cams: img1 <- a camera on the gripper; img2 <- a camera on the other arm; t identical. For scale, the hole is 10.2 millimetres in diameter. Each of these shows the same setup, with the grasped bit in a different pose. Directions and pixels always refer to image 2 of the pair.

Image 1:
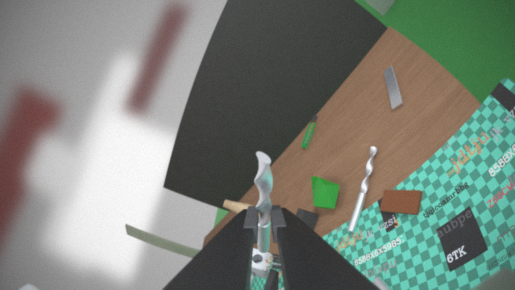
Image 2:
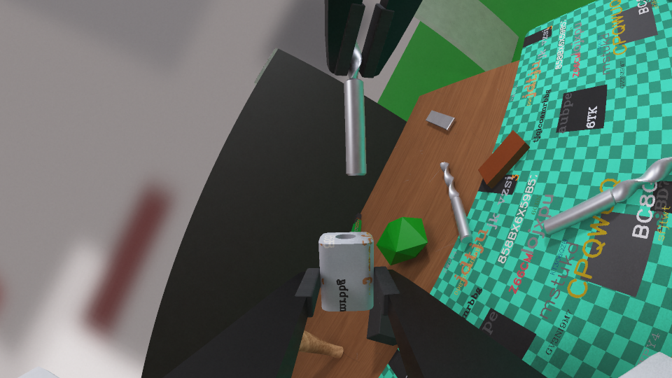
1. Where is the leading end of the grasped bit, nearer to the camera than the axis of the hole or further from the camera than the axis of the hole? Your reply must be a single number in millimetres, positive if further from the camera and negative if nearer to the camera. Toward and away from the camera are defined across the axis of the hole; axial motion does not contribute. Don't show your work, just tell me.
+1.8

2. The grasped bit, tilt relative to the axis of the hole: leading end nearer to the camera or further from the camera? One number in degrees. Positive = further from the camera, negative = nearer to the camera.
-2

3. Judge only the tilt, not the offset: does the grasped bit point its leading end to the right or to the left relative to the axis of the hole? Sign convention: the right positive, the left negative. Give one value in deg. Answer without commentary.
0

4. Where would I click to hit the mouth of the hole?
[345, 236]

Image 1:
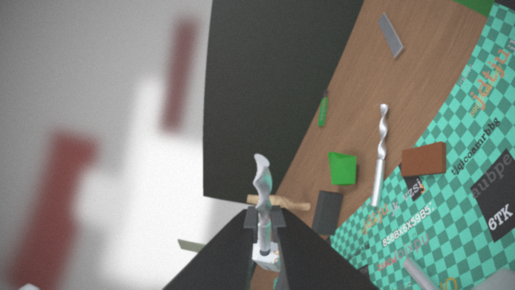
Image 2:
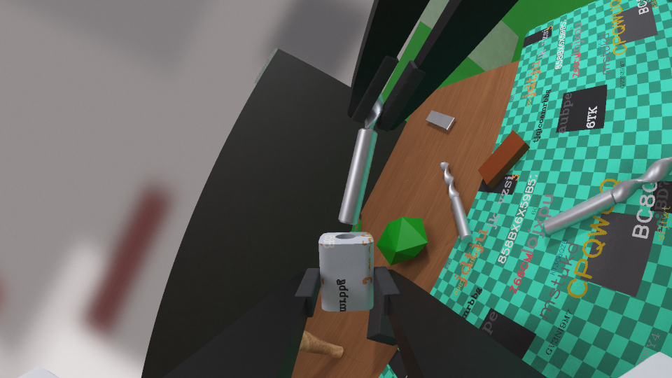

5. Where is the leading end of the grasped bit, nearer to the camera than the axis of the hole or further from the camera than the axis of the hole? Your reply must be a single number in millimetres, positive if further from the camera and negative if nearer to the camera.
+2.4

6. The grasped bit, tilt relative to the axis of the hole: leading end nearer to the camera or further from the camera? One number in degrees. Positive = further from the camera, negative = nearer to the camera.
-6

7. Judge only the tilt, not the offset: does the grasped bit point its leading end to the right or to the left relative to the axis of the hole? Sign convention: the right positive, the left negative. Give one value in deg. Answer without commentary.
-15

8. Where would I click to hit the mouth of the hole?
[345, 236]

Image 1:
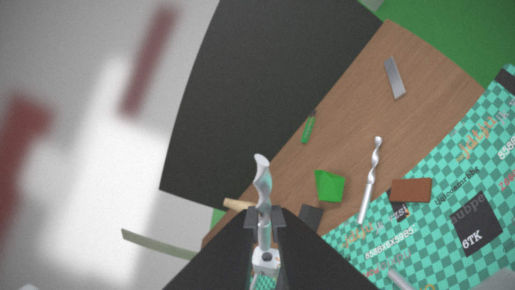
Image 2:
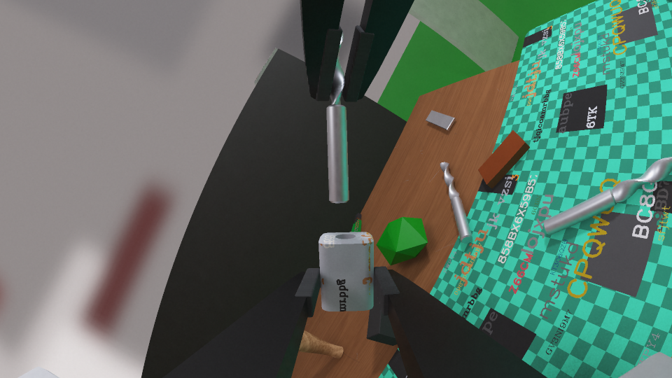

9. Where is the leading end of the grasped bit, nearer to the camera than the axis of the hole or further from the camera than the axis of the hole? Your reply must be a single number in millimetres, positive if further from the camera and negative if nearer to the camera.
+3.5

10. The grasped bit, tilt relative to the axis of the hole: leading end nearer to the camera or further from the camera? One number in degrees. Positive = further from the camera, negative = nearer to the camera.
0

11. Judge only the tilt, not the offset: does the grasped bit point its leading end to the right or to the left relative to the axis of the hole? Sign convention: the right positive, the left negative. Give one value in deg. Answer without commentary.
0

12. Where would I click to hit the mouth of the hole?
[345, 236]

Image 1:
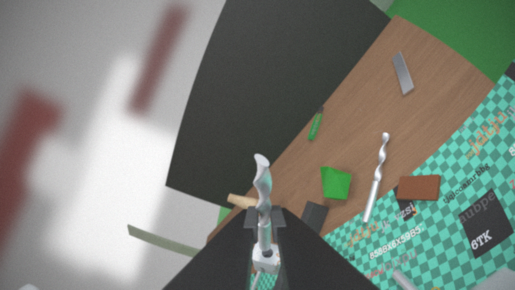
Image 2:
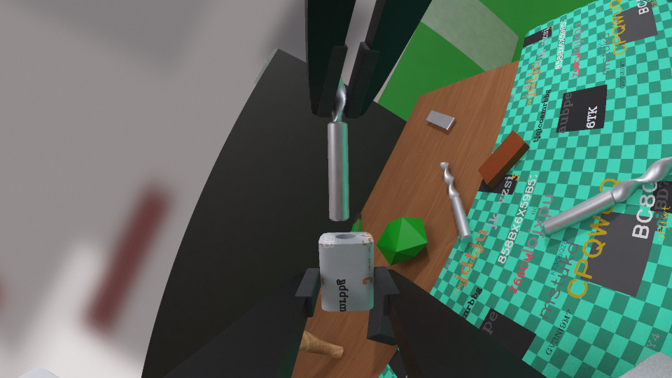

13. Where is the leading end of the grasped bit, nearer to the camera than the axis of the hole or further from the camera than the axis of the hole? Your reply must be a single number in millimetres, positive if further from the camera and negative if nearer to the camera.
+2.3

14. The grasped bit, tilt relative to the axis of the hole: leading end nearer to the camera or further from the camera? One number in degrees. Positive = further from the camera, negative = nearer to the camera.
0

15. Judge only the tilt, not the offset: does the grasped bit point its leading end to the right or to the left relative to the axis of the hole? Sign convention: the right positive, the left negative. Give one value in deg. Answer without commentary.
-1

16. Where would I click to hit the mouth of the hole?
[345, 236]
